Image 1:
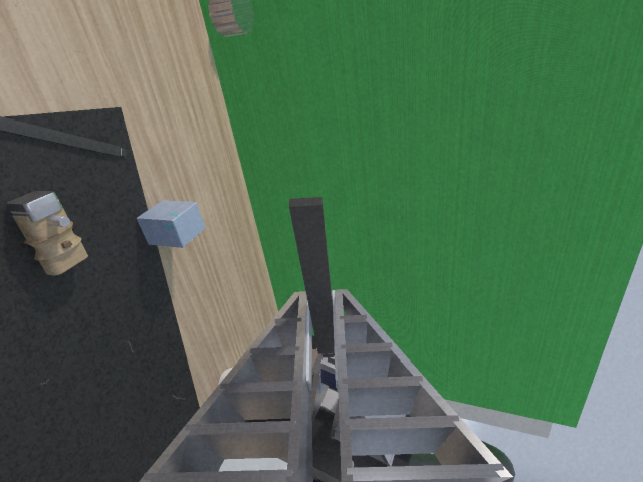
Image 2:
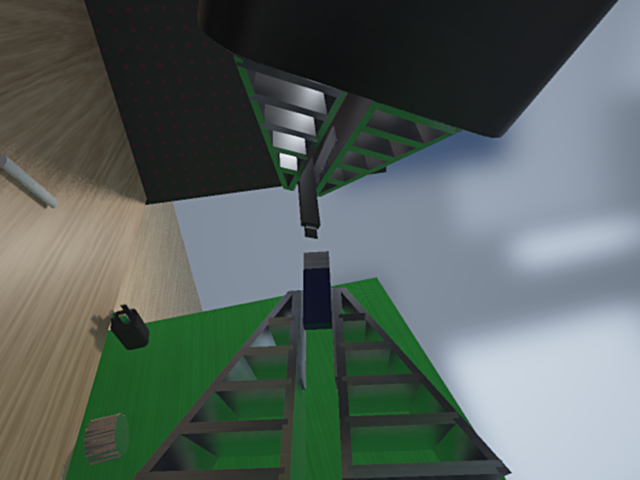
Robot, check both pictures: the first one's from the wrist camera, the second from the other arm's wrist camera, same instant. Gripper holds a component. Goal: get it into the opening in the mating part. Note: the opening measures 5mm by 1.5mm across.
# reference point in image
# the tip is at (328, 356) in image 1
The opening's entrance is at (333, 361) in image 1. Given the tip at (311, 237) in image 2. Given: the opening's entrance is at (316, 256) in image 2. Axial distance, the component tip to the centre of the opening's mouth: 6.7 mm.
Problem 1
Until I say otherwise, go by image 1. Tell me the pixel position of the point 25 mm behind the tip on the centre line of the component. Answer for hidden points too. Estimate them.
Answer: (323, 323)

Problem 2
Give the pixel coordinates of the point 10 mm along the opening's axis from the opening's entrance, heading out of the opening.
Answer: (333, 351)

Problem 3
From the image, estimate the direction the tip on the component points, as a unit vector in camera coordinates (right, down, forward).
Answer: [0.07, 0.63, 0.77]

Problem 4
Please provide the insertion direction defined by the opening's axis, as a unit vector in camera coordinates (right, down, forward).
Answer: [0.01, 0.61, 0.79]

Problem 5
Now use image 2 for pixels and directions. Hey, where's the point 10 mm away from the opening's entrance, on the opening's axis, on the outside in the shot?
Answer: (316, 231)

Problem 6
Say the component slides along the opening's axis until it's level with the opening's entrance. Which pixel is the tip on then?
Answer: (312, 253)

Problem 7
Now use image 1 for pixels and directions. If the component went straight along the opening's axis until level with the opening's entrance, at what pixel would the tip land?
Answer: (328, 363)

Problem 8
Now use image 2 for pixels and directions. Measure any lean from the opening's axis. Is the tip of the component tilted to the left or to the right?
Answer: The tip is tilted to the right.

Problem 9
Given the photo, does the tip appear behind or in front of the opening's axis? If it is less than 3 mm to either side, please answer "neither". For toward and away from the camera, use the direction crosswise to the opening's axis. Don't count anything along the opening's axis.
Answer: neither

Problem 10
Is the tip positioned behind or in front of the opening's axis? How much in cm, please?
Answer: In front, 0.11 cm

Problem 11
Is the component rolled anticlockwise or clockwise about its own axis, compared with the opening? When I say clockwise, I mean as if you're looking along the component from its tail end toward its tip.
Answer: Anticlockwise

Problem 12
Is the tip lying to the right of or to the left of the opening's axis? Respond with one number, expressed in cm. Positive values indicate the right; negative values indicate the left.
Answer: -0.15

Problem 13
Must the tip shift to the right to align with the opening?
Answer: Yes

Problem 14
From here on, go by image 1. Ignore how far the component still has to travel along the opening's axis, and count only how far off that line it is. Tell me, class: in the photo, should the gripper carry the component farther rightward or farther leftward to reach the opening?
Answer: It should carry it farther rightward.

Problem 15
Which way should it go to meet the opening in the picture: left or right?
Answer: Right

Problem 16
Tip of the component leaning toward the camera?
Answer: Yes

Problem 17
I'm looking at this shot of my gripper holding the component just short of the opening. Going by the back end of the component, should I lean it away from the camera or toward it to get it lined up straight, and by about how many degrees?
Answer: Toward the camera, 2°
